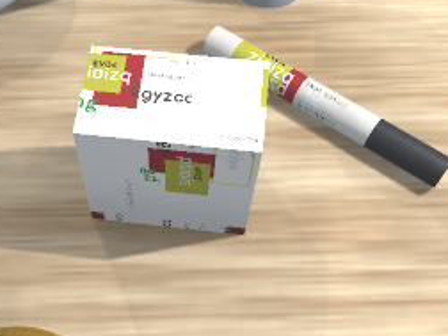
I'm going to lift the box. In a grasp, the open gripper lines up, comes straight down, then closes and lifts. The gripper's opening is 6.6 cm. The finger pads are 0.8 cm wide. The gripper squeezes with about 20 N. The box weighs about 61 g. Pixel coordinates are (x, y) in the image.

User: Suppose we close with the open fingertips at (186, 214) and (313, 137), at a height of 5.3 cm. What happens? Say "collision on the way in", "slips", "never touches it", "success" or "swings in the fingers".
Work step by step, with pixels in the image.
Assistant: Way in: clear.
The fingers overlap it by 2.1 cm from their tips.
They meet a corner or a slope.
That's too steep for friction to hold.
Answer: slips
